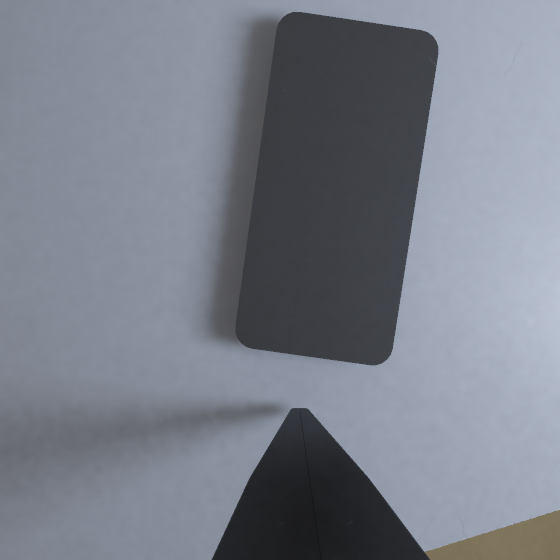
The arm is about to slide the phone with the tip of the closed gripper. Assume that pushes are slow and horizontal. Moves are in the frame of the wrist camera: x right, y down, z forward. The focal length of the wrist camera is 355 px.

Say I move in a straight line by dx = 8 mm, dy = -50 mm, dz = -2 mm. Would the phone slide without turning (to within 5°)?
Yes.
